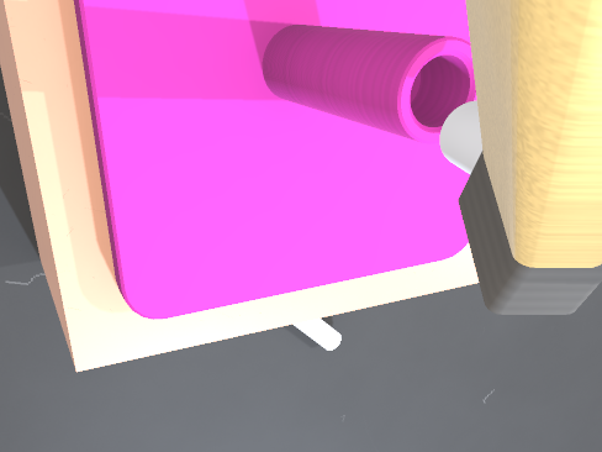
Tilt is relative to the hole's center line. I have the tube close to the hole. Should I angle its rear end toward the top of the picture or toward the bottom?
Top
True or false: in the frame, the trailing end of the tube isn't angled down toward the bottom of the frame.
False
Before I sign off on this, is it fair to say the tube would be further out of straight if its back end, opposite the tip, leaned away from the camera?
No
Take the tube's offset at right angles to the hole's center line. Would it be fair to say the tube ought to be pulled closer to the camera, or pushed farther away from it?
pulled
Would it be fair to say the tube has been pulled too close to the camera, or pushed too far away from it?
pushed
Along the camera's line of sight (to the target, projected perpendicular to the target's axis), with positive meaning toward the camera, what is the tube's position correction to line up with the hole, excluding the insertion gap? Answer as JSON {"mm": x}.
{"mm": 1.0}
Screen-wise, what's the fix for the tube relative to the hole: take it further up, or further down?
Take it further up on the screen.
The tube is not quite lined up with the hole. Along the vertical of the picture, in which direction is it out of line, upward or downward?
Downward
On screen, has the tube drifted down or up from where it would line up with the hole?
Down
